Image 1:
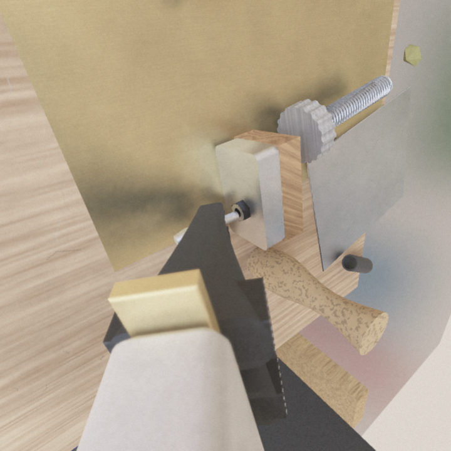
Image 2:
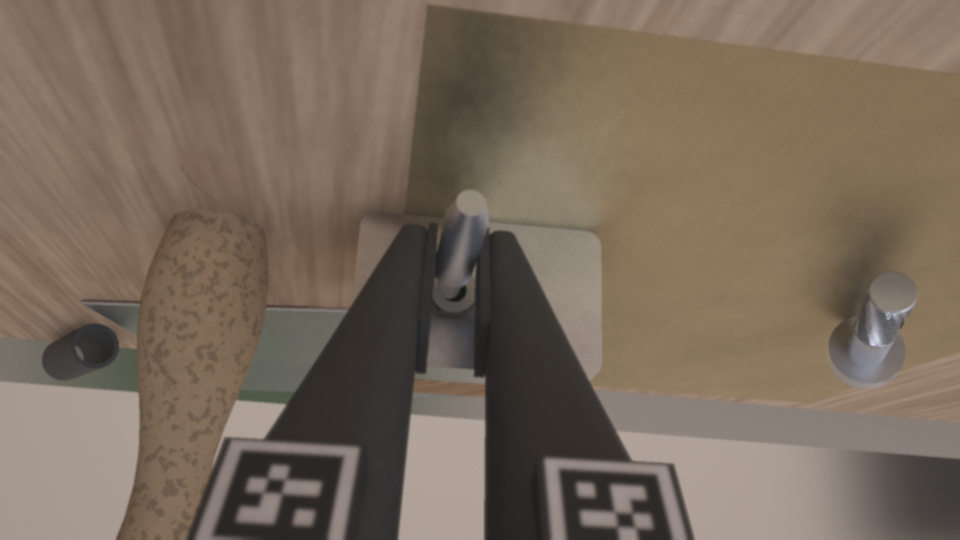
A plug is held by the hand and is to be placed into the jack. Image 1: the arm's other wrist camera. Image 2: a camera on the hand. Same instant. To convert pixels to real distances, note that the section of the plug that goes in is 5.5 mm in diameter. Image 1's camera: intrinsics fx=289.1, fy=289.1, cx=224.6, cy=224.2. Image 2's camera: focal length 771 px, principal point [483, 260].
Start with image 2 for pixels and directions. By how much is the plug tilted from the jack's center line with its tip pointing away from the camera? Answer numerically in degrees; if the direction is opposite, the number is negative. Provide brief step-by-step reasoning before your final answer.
If it were straight, the plug would be seen about 19° from end-on
It's seen about 25° from end-on
Its rear end leans 25 - 19 = 6° away from the camera, so its tip points toward the camera
Final answer: -6
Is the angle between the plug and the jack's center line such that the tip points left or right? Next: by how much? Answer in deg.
1° left
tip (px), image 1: [237, 214]
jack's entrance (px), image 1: [237, 212]
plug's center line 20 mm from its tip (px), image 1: [209, 226]
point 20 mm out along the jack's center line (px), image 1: [210, 226]
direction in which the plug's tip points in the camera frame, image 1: [0.85, -0.36, 0.37]
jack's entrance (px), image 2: [454, 289]
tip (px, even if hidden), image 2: [448, 289]
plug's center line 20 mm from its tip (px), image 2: [458, 252]
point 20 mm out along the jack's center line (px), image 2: [461, 260]
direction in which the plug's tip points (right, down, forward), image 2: [-0.15, 0.44, 0.89]
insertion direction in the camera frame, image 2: [-0.12, 0.35, 0.93]
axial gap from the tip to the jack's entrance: 0.4 mm
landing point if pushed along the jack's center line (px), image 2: [447, 289]
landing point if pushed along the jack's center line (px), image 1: [238, 214]
